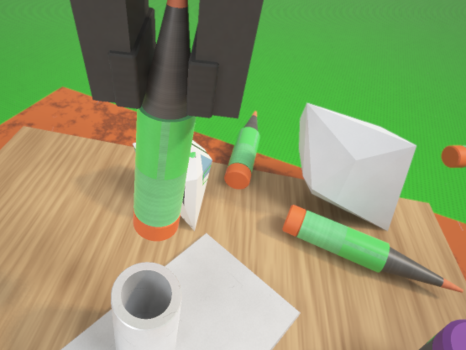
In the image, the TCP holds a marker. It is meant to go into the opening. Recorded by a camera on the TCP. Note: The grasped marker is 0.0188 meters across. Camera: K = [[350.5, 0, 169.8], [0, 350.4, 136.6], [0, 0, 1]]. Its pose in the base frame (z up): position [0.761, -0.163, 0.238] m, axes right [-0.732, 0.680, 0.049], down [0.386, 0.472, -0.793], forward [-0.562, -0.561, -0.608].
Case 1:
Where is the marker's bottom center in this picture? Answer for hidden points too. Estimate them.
[155, 223]
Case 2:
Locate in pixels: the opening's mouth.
[146, 293]
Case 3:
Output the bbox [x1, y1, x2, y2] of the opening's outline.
[120, 270, 171, 319]
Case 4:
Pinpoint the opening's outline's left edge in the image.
[120, 293]
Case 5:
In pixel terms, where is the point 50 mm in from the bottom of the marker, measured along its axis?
[165, 126]
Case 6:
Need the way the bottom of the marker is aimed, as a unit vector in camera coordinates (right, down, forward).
[-0.09, 0.78, 0.62]
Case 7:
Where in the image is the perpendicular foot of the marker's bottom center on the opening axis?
[147, 261]
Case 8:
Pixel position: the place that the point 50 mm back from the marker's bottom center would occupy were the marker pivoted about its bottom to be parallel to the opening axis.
[159, 125]
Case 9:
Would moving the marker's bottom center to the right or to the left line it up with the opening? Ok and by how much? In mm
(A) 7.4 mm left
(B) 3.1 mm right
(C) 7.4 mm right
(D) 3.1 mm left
D
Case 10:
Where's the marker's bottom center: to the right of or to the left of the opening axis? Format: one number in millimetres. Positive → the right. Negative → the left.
3.1
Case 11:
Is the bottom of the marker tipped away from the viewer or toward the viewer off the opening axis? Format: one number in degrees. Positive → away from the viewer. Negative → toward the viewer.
1
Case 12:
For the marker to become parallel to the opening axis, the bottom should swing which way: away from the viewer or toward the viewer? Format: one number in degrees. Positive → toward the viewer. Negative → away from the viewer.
1
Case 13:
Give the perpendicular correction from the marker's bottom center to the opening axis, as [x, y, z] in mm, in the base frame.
[14.1, 11.2, 0.0]
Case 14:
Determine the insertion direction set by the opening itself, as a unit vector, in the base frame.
[0.00, 0.00, -1.00]
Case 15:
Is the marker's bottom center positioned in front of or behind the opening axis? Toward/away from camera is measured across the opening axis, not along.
behind
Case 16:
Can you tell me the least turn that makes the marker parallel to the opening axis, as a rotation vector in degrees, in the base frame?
[2, 1, 0]
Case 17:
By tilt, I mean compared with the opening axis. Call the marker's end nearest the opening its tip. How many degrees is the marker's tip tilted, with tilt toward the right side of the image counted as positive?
-2°
